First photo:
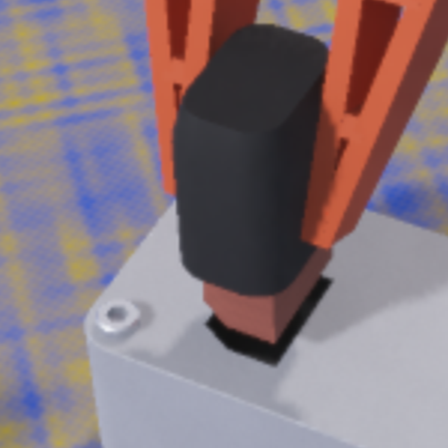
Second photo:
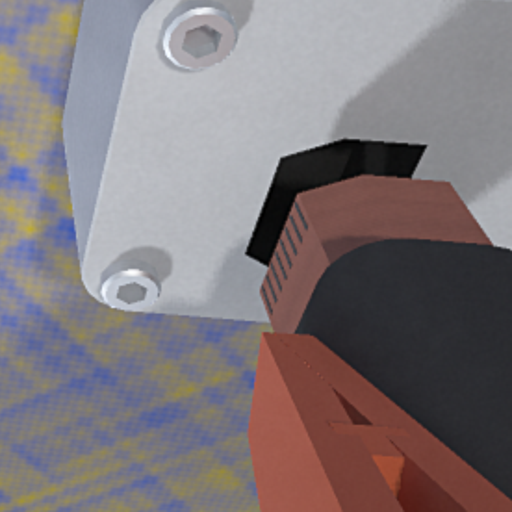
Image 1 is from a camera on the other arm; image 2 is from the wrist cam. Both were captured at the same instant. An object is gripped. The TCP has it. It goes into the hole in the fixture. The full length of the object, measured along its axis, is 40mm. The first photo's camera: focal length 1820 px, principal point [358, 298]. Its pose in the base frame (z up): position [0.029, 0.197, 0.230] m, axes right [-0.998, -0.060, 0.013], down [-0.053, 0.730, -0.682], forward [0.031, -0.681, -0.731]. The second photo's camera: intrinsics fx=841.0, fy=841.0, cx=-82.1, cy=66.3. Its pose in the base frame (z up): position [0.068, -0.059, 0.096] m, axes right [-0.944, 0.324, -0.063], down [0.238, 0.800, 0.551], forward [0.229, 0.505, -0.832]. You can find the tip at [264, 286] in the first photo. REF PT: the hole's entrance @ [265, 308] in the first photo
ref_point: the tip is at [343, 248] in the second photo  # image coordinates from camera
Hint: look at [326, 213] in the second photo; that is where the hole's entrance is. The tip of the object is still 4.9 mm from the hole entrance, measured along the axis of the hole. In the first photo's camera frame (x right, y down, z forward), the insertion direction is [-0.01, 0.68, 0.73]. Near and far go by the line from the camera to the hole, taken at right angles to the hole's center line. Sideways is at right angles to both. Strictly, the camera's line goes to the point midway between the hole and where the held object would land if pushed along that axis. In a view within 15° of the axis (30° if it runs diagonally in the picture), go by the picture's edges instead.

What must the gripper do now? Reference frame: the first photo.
It's lined up and straight, so guide it straight in.
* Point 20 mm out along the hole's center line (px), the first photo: [262, 213]
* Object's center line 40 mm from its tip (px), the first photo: [257, 79]
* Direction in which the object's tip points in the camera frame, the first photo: [-0.01, 0.68, 0.73]
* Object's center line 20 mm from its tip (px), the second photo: [432, 429]
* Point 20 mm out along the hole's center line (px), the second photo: [406, 376]
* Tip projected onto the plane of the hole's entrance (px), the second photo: [326, 213]
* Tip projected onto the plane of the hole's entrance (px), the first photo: [265, 308]
